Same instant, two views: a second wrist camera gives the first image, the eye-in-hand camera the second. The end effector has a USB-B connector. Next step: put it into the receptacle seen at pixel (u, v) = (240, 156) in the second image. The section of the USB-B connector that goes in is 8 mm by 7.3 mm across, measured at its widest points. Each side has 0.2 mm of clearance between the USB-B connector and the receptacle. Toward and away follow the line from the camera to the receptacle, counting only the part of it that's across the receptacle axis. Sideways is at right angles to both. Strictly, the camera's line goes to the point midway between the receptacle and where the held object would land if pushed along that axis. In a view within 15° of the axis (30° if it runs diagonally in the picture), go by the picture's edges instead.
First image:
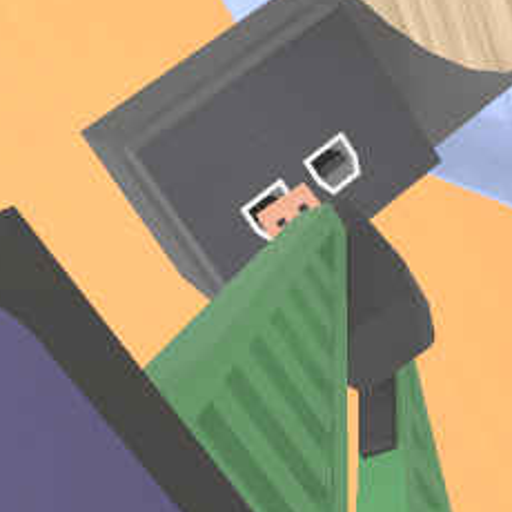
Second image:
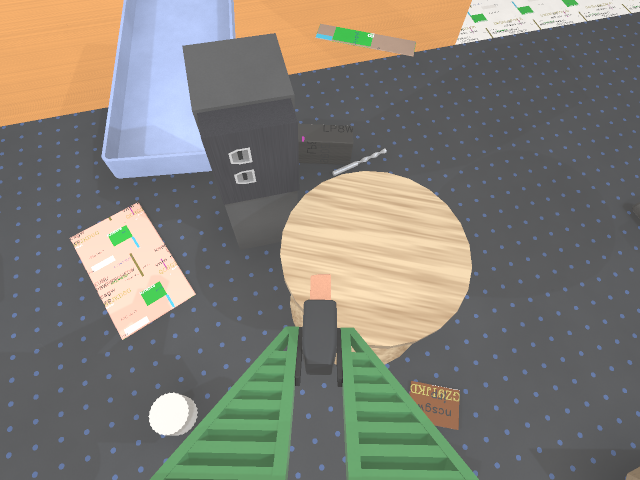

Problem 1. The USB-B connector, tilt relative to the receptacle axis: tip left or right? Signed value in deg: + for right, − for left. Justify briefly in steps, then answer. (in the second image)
Tip at (320, 279)
30 mm back along its center line: (319, 358)
If it were straight, that would be at (342, 359)
The difference has a component of 23.0 px left
At about 3.0 px/mm, that's 23.0 / 3.0 = 7.7 mm
Its rear end leans asin(7.7 / 30) = 15° that way, so its tip points right
So: +15
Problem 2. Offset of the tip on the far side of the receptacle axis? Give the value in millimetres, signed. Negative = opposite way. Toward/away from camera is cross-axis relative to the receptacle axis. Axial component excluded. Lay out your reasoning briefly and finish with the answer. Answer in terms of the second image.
The second image: tip at (320, 279), receptacle at (240, 156)
The first image: tip at (291, 216), receptacle at (273, 212)
Let g be the gap along the axis, d the offset away from the second image's camera, and s the offset to the right in the second image
s ≈ 20.5 mm
In the second image it looks 48.5 mm out along the axis: 0.78 g + 0.63 d - 0.04 s = 48.5
In the first image it looks -0.5 mm across the axis (down is positive): -0.88 d - 0.47 s = -0.5
Solving: g = 71.6 mm, d = -10.4 mm
So: -10.4
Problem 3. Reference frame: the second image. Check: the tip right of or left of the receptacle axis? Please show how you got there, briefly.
Tip at (320, 279), receptacle at (240, 156)
Gap along the axis ≈ 71.7 mm
Pushed straight in, it lands at (281, 132)
Its miss has a component of 45.1 px right
Scale that way ≈ 2.2 px/mm
Offset = 45.1 / 2.2 = 20.5 mm
So: Right
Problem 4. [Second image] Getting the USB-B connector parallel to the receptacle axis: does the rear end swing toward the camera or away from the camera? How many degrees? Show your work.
If it were straight, the USB-B connector would be seen about 70° from end-on
It's seen about 60° from end-on
Its rear end leans 70 - 60 = 10° toward the camera, so its tip points away from the camera
So: 10° away
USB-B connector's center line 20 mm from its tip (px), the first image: (342, 286)
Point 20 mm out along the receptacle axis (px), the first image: (305, 226)
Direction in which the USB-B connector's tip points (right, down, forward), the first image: [-0.37, -0.28, 0.88]
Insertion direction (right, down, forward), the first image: [-0.38, 0.03, 0.93]
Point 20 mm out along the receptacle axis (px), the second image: (247, 192)
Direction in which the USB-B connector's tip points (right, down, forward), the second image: [0.02, -0.81, 0.58]
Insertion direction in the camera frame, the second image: [-0.25, -0.87, 0.42]
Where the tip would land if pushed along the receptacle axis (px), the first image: (175, 168)
